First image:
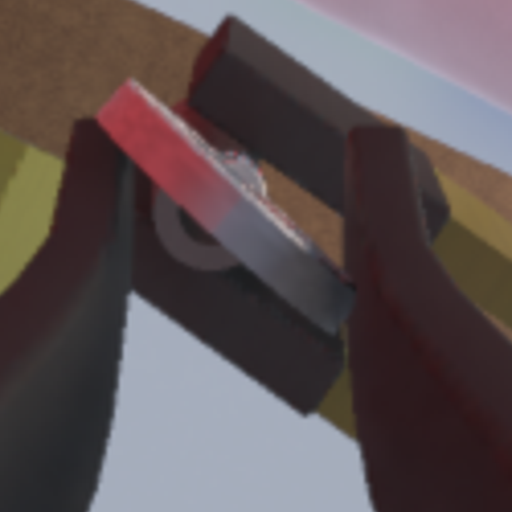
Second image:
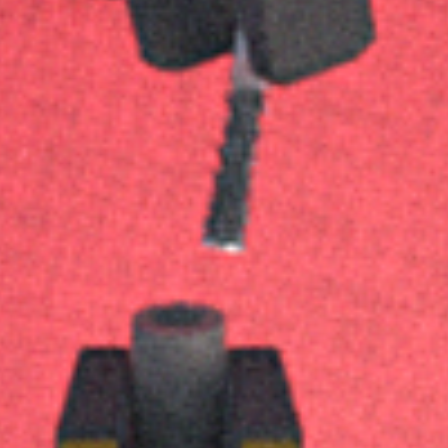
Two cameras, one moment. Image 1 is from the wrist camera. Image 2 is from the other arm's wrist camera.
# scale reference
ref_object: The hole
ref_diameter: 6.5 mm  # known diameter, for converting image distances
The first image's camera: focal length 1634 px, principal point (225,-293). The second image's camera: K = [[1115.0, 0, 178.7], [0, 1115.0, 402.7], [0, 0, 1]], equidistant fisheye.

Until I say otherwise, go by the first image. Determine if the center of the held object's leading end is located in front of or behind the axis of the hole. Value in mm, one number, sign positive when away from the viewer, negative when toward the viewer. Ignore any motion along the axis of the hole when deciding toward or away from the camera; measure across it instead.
-5
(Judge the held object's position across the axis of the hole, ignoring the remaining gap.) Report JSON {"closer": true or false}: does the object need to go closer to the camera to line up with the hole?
{"closer": false}
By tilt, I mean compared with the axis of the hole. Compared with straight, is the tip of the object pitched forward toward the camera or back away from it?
The tip is pitched back away from the camera.
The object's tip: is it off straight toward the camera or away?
Away, by 15°.
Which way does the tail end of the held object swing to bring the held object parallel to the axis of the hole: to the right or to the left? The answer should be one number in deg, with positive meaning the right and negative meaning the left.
1
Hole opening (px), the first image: (212,212)
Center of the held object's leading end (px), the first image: (230,184)
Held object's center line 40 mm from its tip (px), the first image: (228,211)
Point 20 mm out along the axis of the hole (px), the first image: (220,289)
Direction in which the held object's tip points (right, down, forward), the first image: [0.01, 0.24, 0.97]
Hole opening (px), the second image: (178,317)
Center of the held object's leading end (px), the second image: (220,247)
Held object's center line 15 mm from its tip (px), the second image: (243,118)
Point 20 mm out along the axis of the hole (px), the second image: (176,148)
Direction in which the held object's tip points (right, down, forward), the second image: [-0.17, 0.95, 0.25]
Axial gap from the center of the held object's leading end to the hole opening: 8 mm
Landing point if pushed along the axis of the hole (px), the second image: (220,311)
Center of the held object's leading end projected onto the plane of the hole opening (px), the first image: (226,159)
